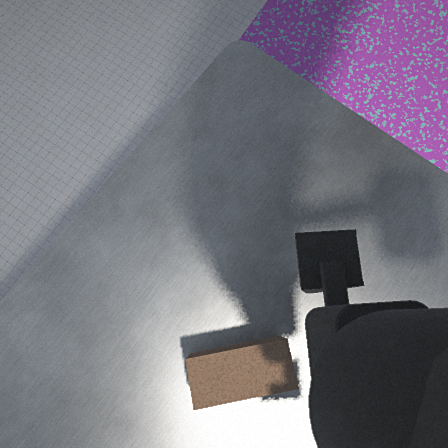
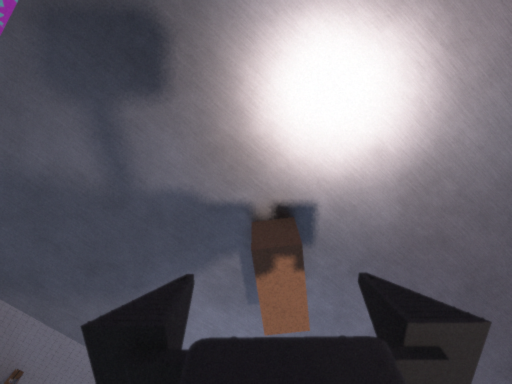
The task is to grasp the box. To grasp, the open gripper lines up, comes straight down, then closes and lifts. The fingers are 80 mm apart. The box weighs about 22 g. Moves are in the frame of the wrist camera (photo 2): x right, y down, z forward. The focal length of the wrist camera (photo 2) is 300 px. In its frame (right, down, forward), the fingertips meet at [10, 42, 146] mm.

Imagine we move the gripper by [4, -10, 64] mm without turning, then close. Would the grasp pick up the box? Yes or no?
Yes
